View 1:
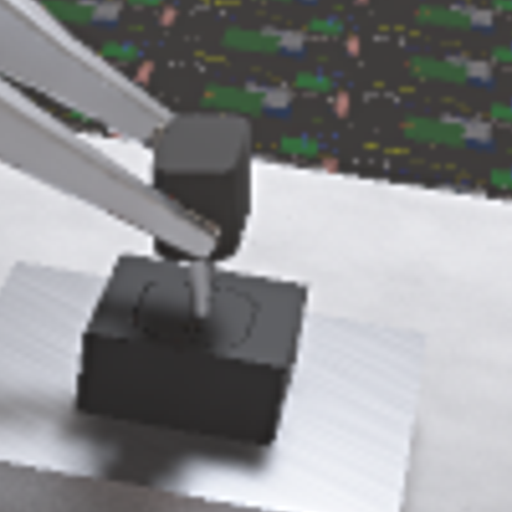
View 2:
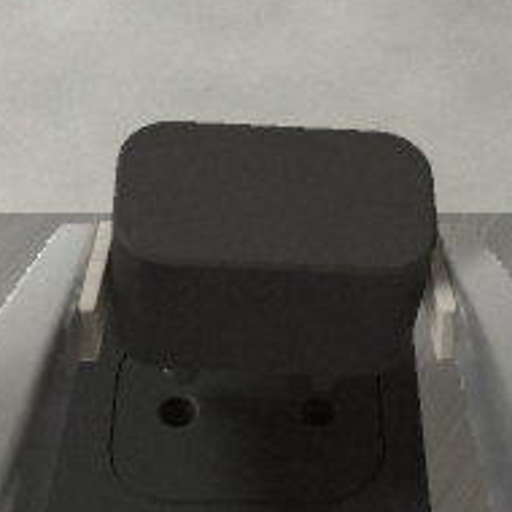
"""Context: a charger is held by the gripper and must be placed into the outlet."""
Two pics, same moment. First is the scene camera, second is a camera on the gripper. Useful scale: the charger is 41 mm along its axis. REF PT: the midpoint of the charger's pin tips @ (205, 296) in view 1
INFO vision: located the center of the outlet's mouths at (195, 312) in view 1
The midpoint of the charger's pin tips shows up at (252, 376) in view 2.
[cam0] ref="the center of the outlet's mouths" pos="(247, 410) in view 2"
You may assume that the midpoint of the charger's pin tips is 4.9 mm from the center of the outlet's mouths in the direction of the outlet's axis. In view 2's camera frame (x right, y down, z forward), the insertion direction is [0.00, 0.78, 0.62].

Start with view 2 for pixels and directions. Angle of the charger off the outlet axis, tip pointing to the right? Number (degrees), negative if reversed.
-4.0

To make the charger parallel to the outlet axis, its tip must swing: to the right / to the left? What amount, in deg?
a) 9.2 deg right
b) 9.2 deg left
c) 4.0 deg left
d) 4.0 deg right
d
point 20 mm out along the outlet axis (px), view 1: (205, 238)

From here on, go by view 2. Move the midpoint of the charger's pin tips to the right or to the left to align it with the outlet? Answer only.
left

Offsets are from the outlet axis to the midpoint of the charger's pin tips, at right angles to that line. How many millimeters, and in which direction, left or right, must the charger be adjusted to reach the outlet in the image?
0.7 mm, left
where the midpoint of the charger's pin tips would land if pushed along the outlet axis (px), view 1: (202, 314)

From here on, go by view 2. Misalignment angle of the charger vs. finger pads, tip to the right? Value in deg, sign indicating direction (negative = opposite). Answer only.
-4.1

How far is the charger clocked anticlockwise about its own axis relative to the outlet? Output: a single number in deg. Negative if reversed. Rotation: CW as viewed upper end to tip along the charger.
0.0
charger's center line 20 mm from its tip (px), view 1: (203, 223)
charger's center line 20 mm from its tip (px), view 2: (263, 294)
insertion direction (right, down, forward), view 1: [-0.12, 0.87, 0.49]

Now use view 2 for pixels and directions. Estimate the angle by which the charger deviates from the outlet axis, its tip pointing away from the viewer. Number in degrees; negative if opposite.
8.4

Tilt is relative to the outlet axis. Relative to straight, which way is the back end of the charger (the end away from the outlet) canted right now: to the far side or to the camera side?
Camera side

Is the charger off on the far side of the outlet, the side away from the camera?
Yes

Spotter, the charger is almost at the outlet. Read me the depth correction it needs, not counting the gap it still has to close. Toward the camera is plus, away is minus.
+1.9 mm
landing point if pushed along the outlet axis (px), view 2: (252, 399)
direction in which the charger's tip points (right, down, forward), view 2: [-0.07, 0.68, 0.73]

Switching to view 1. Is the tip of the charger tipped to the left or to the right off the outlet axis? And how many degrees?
8.7 deg right

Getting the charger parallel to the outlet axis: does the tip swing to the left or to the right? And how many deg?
8.7 deg left
